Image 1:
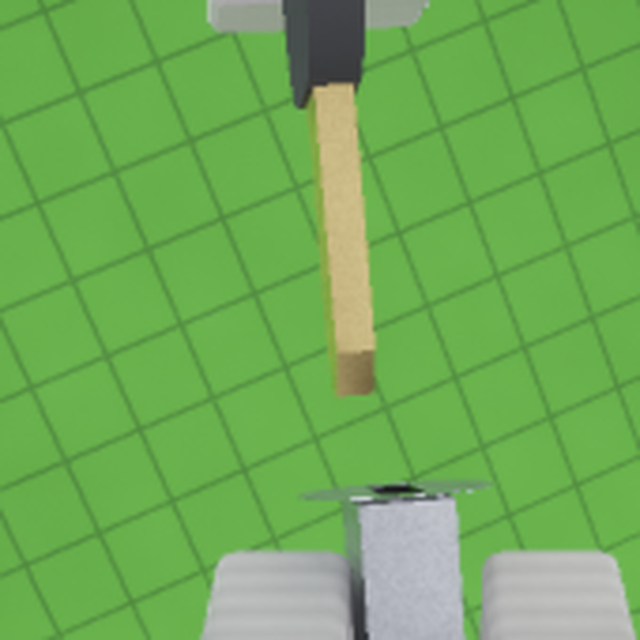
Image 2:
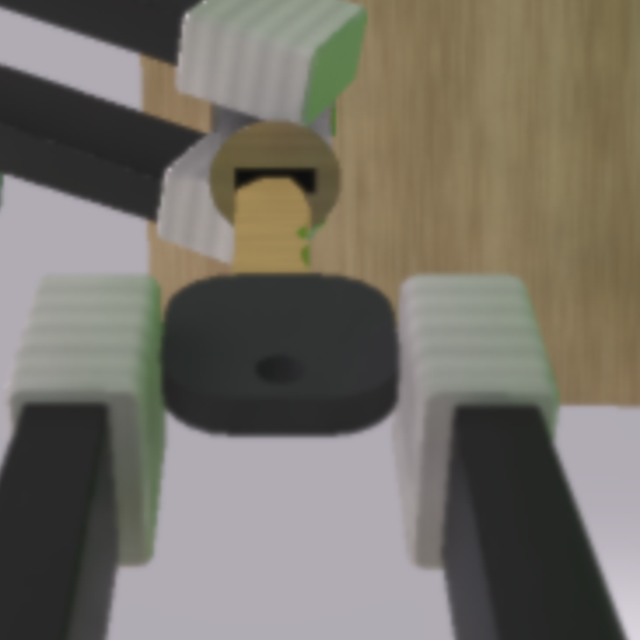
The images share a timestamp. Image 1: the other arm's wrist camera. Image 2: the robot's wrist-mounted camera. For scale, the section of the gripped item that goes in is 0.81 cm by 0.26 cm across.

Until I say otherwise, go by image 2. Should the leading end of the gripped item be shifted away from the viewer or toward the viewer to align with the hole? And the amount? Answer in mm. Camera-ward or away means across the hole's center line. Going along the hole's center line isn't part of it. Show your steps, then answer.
Image 2: tip at x=277, y=189, hole at x=275, y=181
Image 1: tip at x=353, y=395, hole at x=394, y=490
Let g be the gap along the axis, d the offset away from image 2's camera, and s the offset to the right in image 2
s ≈ 0.2 mm
In image 2 it looks 0.8 mm out along the axis: 0.44 g + 0.9 d = 0.8
In image 1 it looks 6.9 mm out along the axis: 1.0 g + 0.01 d + 0.08 s = 6.9
Solving: g = 6.9 mm, d = -2.5 mm
Answer: away, 2.5 mm
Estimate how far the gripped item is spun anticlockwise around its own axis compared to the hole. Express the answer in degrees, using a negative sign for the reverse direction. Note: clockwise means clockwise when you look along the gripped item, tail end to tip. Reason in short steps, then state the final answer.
Across its tip, its midline runs from x=265, y=189 to x=289, y=189
Matched to the hole, that would run from x=265, y=189 to x=289, y=189
So it's rolled about 0°
Answer: 0
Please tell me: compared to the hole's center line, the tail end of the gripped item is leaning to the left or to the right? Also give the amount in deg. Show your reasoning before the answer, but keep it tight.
Tip at x=277, y=189
30 mm back along its center line: x=279, y=350
If it were straight, that would be at x=281, y=355
The difference has a component of 1.3 px to the left
At about 12.38 px/mm, that's 1.3 / 12.38 = 0.1 mm
Its tail end leans asin(0.1 / 30) = 0° that way
Answer: 0°
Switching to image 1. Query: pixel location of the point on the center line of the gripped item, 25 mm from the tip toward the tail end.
x=322, y=32
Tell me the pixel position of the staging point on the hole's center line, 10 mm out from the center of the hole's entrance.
x=385, y=349
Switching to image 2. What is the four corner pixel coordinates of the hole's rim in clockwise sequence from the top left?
x=233, y=167, x=316, y=167, x=315, y=194, x=234, y=194
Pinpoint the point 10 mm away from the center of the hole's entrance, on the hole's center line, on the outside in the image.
x=276, y=225
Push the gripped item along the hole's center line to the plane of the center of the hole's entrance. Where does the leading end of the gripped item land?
x=276, y=159
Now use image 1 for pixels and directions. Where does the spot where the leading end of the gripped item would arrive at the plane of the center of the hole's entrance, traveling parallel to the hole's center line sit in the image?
x=360, y=492
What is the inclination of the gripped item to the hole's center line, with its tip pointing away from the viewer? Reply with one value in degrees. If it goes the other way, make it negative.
0
